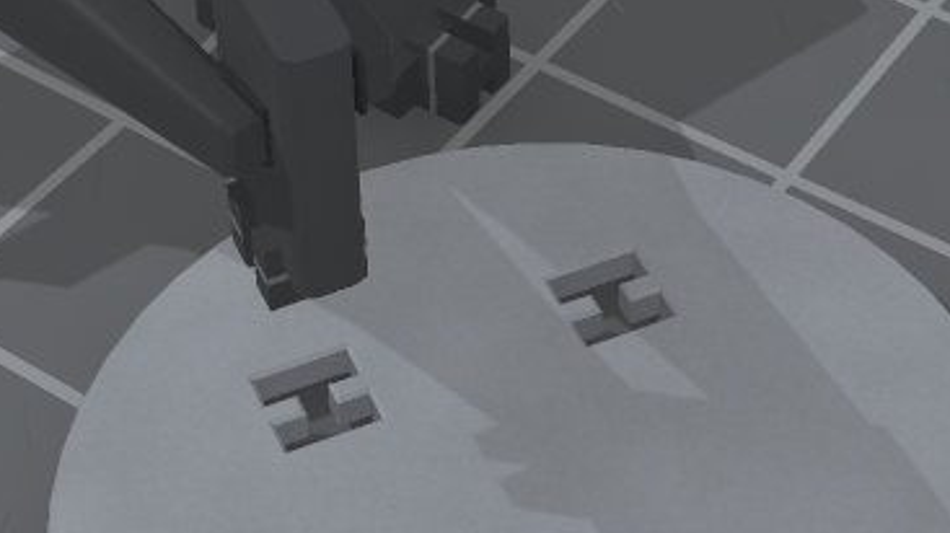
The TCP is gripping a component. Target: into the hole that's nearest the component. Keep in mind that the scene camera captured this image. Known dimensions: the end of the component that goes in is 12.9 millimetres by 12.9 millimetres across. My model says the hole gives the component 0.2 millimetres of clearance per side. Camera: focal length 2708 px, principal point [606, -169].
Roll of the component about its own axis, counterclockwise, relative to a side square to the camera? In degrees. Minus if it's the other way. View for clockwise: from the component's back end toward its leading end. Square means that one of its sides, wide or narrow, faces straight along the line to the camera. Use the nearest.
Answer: 18
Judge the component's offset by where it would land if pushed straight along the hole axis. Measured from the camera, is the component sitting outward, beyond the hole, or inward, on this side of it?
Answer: Inward
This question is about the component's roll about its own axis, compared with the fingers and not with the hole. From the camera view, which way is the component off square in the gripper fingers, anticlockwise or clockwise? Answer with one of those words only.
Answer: clockwise
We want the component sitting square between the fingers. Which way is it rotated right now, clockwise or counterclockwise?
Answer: Right now it's rotated clockwise, by 14°.
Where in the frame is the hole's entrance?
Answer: [317, 396]
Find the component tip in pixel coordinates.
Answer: [300, 261]
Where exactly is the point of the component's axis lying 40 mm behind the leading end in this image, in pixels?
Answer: [279, 22]
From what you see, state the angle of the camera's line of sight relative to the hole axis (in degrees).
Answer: 41°
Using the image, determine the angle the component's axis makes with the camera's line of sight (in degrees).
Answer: 43°
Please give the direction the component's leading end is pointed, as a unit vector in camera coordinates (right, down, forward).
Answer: [-0.01, 0.79, 0.61]
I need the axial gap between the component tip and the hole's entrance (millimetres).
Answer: 29.7 mm
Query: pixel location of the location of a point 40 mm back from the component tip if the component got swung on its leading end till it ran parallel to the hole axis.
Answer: [279, 22]
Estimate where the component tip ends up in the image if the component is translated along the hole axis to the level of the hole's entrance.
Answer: [314, 418]
